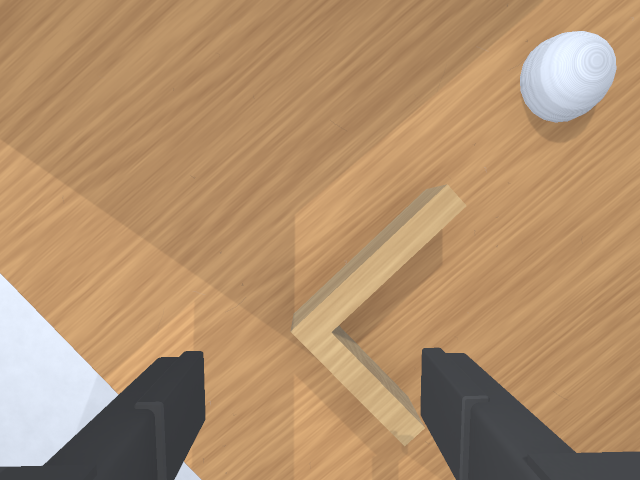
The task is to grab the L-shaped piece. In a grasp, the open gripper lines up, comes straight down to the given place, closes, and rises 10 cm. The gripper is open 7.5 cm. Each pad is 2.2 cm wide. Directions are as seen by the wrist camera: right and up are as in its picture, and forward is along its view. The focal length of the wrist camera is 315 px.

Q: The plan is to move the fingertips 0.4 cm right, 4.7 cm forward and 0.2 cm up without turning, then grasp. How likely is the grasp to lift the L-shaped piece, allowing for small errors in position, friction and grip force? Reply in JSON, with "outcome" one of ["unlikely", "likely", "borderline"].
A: {"outcome": "unlikely"}
